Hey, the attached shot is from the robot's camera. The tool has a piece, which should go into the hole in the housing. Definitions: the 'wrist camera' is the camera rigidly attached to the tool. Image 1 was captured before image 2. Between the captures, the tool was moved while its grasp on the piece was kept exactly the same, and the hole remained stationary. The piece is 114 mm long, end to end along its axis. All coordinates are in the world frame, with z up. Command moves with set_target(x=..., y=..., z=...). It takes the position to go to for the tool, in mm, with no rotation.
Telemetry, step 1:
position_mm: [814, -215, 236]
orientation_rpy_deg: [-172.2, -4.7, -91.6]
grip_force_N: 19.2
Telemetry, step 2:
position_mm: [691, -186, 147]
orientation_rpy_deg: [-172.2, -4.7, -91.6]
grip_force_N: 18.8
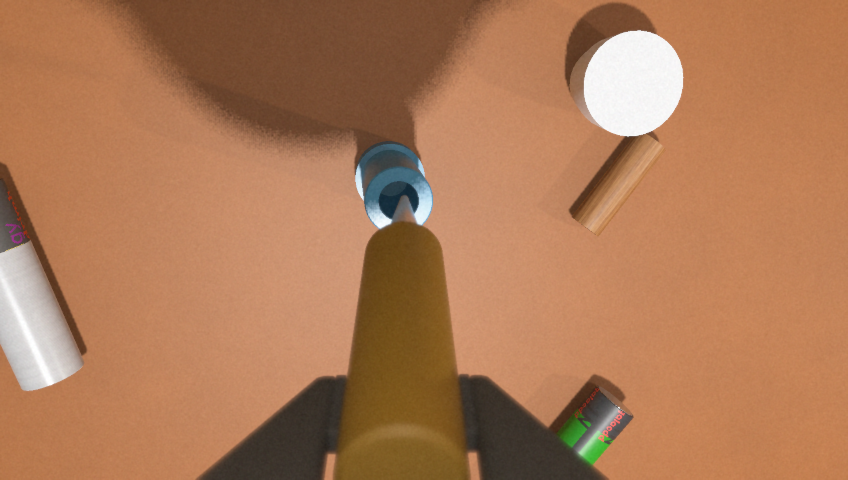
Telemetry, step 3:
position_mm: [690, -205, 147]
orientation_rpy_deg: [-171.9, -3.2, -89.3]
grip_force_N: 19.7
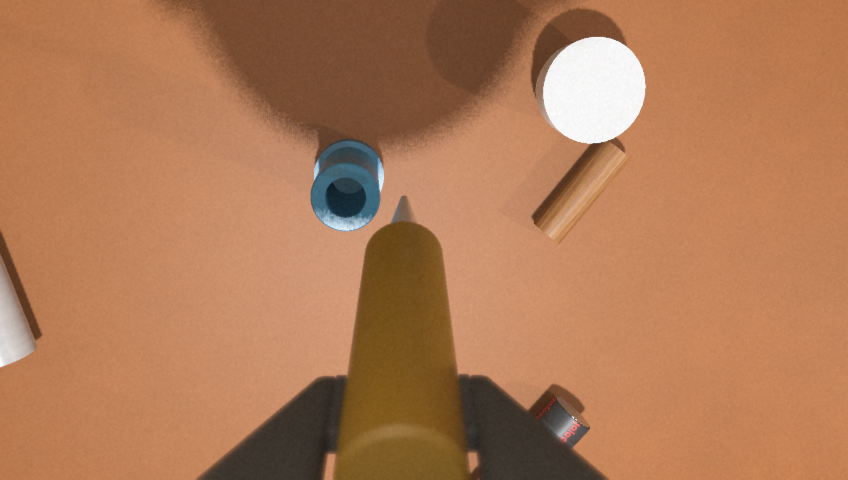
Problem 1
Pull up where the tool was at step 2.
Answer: [691, -186, 147]
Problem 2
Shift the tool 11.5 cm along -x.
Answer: set_target(x=575, y=-205, z=147)
